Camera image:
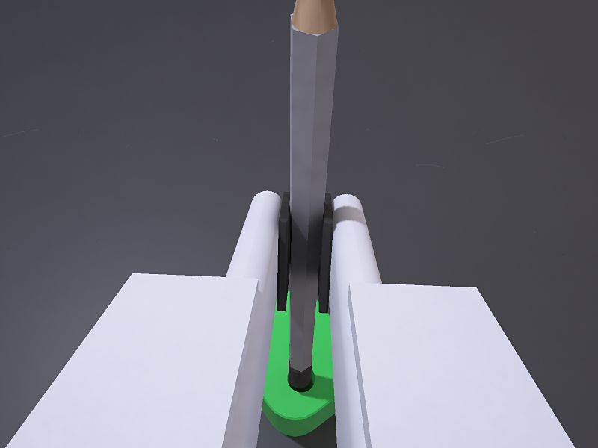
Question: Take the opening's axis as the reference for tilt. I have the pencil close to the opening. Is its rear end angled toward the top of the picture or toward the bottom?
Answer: Top
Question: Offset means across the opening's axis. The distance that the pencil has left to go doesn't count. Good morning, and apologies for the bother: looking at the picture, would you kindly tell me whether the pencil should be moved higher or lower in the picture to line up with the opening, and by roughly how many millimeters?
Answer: Higher, by 1 mm
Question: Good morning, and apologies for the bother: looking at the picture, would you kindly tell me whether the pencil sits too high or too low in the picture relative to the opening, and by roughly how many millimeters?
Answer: Too low, by 1 mm
